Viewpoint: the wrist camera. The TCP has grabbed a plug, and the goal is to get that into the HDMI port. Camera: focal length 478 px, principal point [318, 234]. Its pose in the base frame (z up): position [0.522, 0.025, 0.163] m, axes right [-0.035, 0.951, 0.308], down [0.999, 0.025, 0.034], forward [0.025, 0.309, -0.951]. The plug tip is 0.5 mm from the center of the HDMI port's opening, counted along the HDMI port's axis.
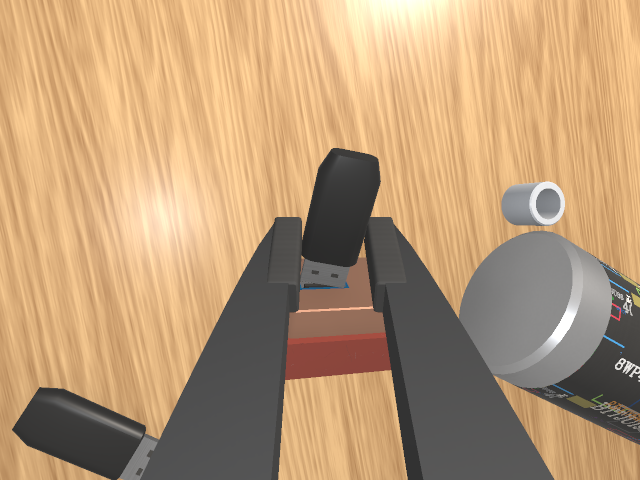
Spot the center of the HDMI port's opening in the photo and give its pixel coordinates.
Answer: [322, 282]
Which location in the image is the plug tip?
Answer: [321, 280]
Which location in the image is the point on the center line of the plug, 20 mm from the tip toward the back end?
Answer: [336, 226]
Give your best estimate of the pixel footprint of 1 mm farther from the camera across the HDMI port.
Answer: 1.8
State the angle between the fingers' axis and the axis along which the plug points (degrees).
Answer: 94.4
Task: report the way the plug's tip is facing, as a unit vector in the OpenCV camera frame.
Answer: [-0.21, 0.85, 0.48]
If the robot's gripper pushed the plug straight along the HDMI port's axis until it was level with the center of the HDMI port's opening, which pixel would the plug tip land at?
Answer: [321, 282]
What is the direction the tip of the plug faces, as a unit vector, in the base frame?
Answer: [0.87, -0.03, -0.49]
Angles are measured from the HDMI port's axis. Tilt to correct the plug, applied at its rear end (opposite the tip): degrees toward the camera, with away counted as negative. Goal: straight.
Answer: 1.5°
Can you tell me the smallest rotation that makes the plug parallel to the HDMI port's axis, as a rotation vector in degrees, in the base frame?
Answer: [1, 1, 2]
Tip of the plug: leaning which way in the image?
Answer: Left
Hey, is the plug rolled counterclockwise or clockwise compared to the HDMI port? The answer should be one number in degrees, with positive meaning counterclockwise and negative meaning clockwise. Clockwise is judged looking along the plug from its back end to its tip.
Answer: -15.0
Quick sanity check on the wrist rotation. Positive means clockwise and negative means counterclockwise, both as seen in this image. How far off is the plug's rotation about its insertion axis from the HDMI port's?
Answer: 15.0°
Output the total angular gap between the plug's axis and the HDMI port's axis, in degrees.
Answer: 2.8
